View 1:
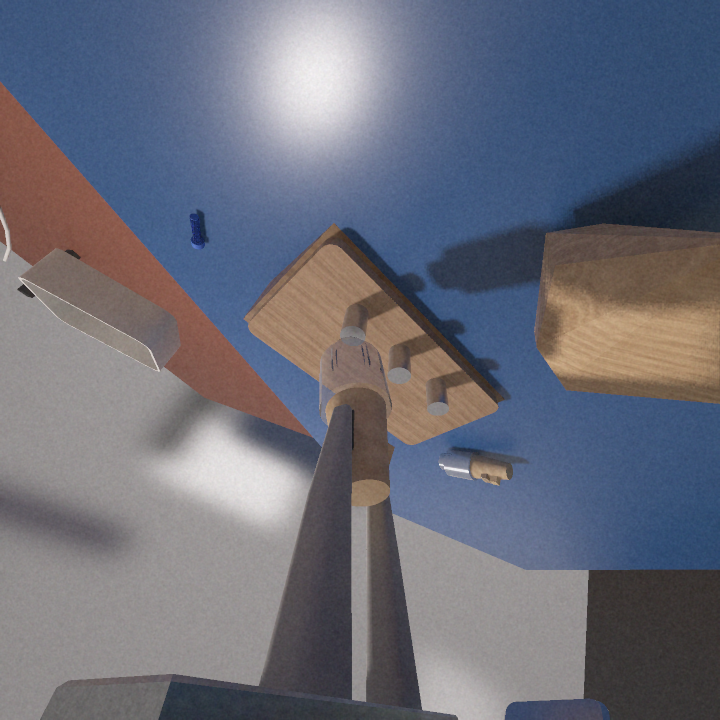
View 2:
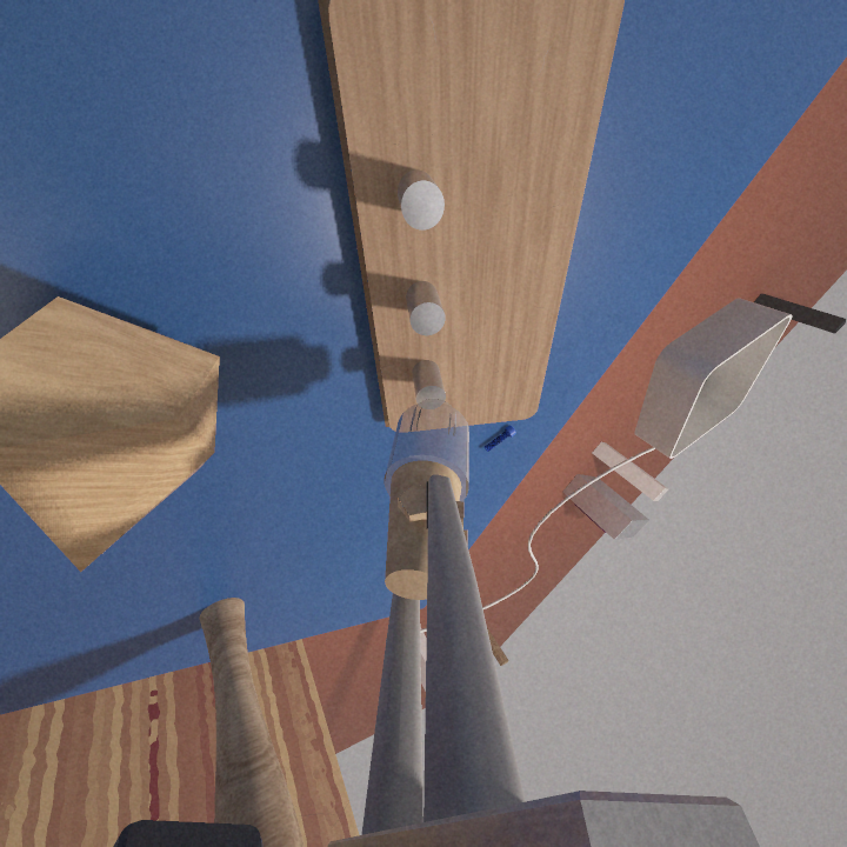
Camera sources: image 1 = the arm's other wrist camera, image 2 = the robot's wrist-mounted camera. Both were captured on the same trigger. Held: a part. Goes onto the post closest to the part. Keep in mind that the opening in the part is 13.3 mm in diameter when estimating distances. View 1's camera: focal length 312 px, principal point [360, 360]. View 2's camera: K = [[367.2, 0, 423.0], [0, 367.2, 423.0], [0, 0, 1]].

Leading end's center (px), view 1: [349, 352]
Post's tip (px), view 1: [352, 336]
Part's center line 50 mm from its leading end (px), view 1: [358, 435]
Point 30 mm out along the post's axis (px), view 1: [344, 379]
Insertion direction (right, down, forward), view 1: [0.10, -0.67, 0.73]
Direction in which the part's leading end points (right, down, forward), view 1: [-0.09, -0.60, 0.79]
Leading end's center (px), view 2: [434, 416]
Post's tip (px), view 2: [430, 397]
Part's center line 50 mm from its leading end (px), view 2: [422, 516]
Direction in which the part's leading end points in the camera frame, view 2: [0.10, -0.62, 0.78]
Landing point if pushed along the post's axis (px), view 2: [431, 397]
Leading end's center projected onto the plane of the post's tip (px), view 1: [352, 336]
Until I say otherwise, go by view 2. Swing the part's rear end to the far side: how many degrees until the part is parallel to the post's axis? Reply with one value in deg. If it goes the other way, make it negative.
6
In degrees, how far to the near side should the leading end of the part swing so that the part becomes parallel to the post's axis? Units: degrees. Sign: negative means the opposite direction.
6
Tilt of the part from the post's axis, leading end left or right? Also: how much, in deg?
Right, 11 degrees
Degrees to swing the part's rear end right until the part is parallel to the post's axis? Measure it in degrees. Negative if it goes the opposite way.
11
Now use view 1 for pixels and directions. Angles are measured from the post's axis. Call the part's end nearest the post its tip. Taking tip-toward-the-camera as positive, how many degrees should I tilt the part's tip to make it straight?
7 degrees
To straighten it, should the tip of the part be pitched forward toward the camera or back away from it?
The tip should be pitched forward toward the camera.
